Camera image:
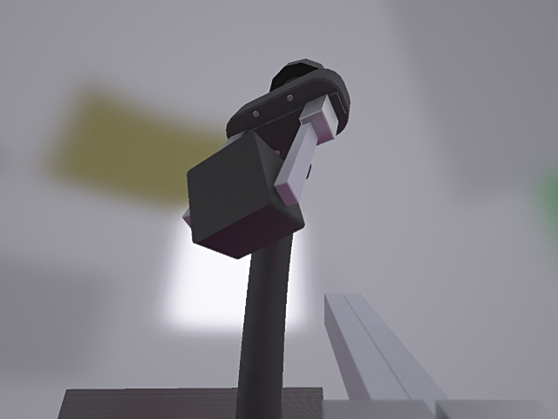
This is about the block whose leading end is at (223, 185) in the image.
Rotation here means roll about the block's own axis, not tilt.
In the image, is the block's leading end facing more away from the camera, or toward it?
toward
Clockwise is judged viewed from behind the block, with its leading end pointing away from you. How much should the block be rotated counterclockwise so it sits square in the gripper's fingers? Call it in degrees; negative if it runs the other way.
12
